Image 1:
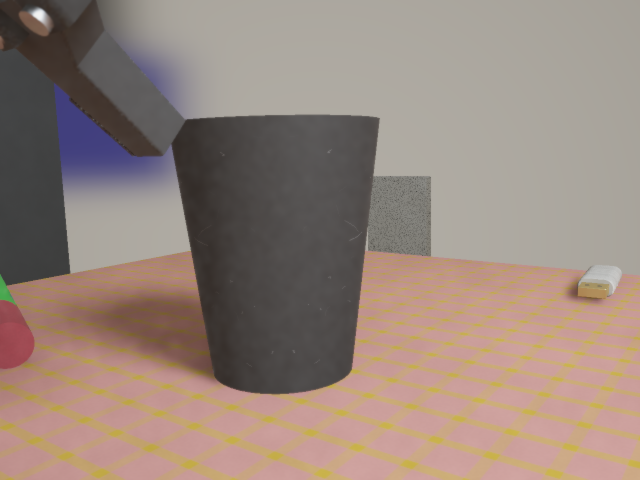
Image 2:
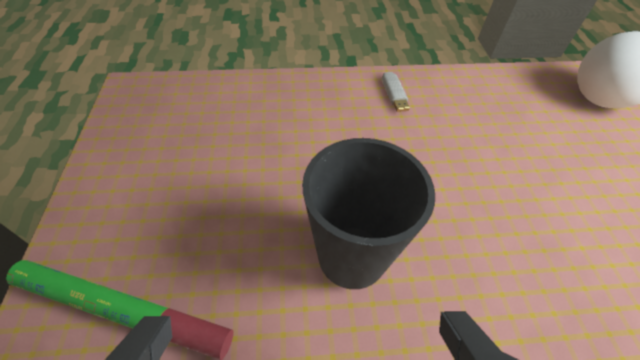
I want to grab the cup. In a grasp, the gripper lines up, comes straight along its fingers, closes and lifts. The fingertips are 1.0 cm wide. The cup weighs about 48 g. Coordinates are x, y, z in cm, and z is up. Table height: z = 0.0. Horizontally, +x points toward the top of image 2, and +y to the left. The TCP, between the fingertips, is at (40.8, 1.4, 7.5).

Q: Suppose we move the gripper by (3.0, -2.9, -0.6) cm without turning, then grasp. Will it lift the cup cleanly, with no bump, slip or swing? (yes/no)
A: no
